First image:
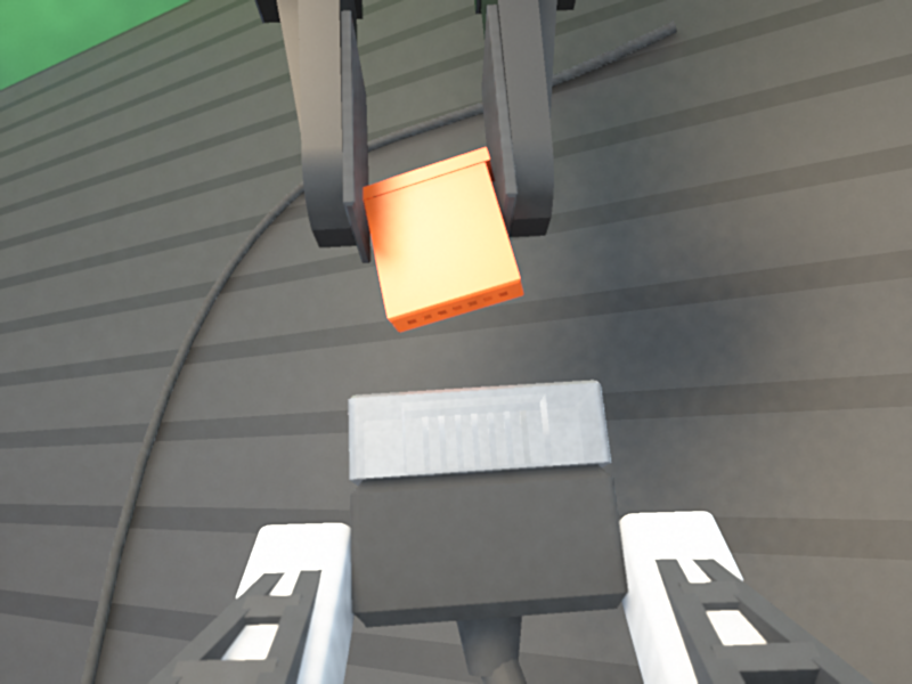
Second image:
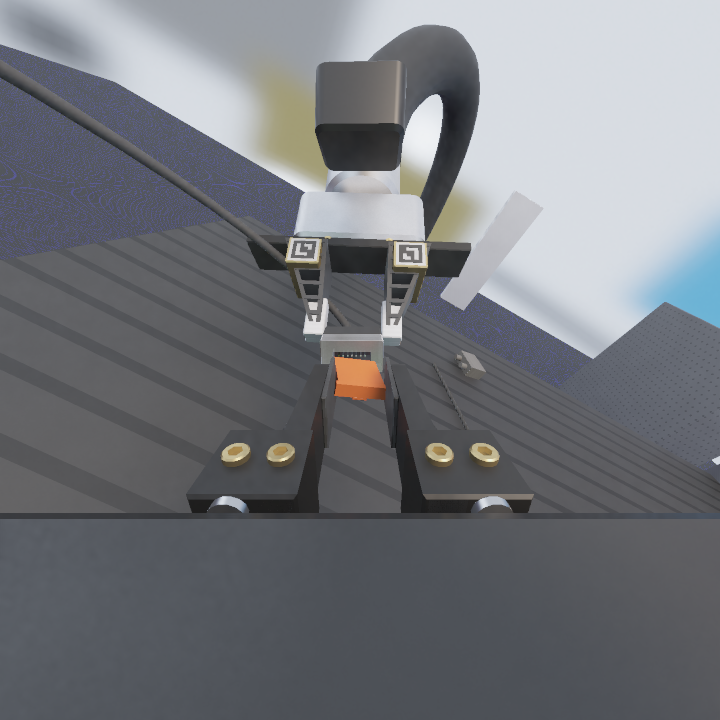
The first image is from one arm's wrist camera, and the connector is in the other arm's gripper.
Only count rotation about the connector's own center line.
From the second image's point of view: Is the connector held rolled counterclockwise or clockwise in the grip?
clockwise

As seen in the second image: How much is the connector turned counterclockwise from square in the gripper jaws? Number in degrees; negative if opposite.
-12.2

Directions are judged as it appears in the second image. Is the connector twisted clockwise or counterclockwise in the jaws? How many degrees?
clockwise, 12.2°
